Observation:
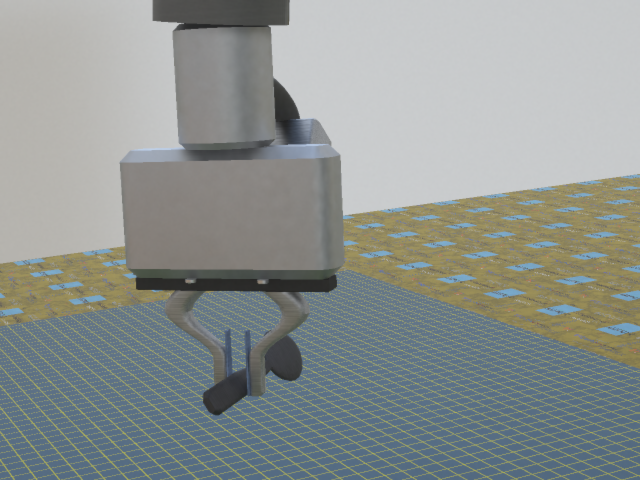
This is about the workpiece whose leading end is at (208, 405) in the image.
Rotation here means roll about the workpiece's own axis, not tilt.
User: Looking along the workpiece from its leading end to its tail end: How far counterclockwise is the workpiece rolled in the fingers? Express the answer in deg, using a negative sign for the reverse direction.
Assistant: 31.0
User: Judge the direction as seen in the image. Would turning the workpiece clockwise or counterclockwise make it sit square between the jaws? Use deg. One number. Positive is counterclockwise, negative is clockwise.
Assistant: -31.0
